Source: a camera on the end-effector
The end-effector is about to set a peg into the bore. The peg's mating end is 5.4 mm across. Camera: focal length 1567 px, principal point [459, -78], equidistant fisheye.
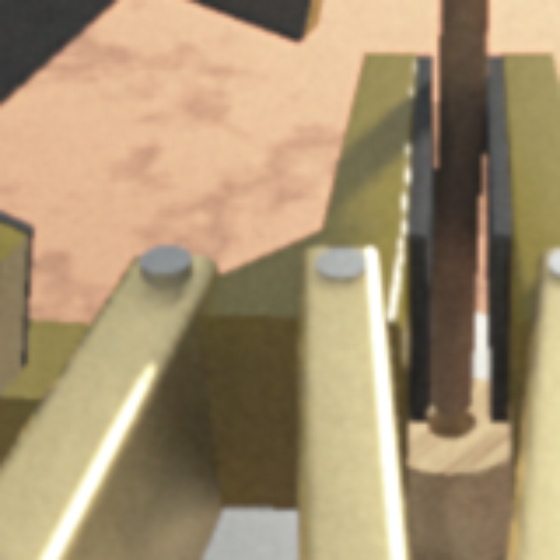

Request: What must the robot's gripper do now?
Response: Move the peg 2.8 mm away from the camera. Then push it straight in.
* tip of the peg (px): [450, 400]
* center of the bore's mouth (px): [450, 422]
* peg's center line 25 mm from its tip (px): [456, 234]
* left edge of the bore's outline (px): [426, 422]
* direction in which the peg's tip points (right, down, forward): [-0.03, 0.92, 0.39]
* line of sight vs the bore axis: 50°
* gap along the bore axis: 5.8 mm
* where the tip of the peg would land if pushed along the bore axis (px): [451, 436]
